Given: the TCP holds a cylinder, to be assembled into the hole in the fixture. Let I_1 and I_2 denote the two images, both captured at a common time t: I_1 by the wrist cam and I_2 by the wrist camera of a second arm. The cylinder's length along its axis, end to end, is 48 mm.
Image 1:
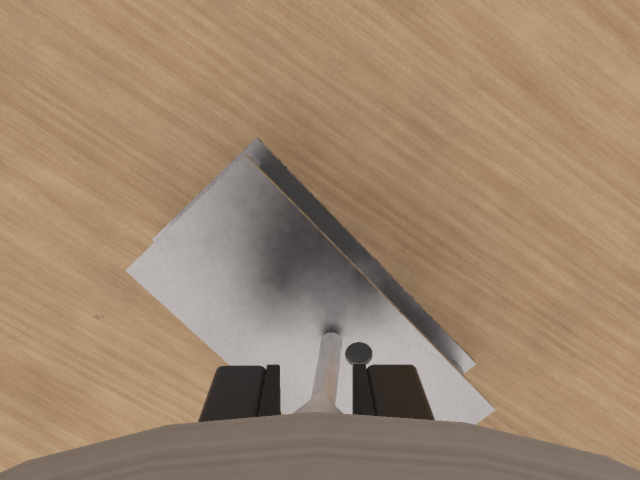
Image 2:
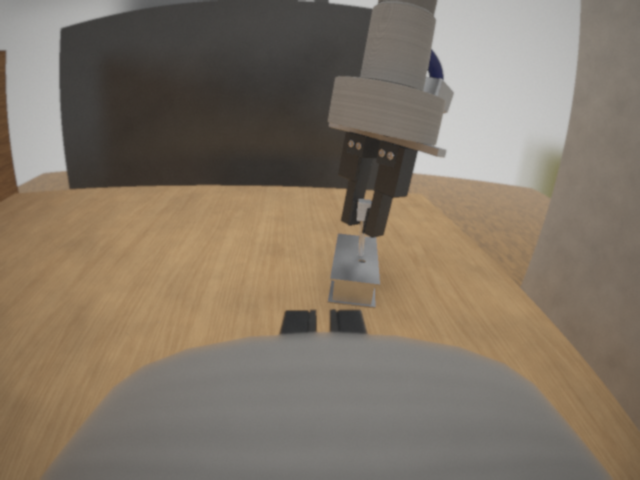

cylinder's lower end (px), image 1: (331, 341)
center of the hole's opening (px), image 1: (358, 354)
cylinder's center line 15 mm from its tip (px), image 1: (326, 375)
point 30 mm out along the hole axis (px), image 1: (364, 433)
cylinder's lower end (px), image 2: (360, 255)
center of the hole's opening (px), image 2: (362, 261)
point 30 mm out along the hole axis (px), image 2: (366, 228)
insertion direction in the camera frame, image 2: [-0.08, 0.89, 0.45]
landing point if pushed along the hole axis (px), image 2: (360, 256)
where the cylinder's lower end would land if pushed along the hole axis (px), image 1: (331, 337)
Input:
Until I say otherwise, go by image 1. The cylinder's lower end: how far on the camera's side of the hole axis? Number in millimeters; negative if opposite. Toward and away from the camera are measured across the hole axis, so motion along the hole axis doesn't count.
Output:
4
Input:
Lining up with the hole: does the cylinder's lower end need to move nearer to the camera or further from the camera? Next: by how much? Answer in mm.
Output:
4 mm further
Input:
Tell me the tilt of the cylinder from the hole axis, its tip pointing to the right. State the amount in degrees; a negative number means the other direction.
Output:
3.5
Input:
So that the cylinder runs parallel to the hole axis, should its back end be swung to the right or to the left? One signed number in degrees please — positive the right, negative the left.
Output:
3.5
